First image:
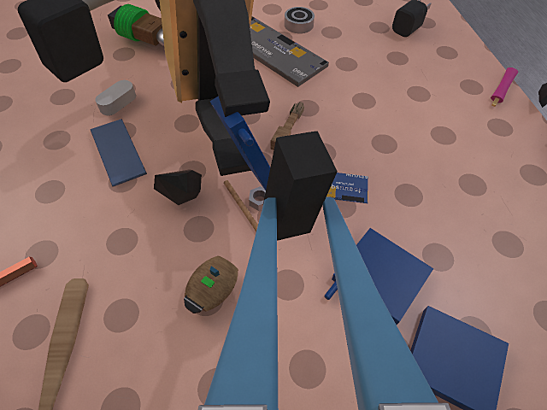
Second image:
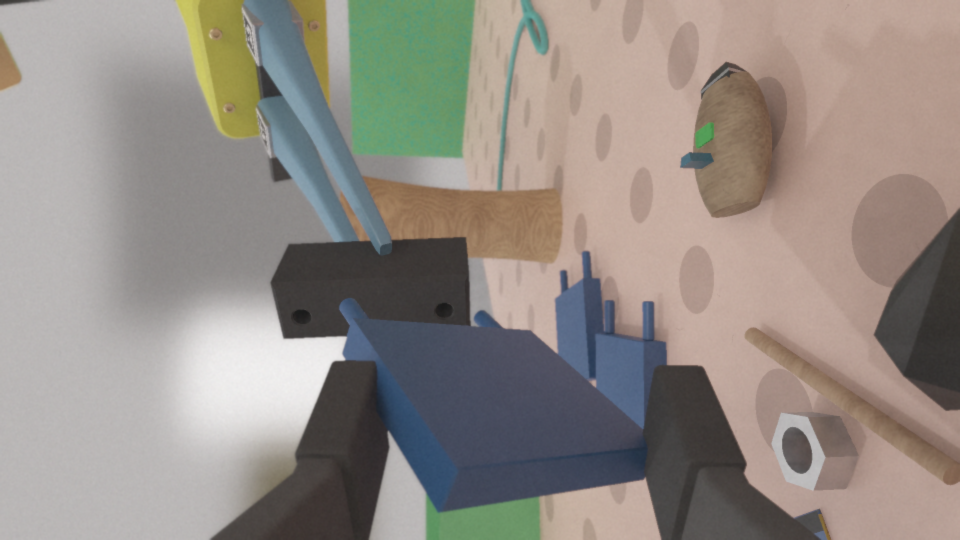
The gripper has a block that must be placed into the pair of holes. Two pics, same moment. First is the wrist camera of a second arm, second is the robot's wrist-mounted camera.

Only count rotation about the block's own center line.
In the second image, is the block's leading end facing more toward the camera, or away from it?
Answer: Away
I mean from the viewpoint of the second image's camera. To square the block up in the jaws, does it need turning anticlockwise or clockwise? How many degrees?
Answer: 24° anticlockwise
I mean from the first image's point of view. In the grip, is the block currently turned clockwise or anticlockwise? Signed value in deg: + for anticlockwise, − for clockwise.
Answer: +24
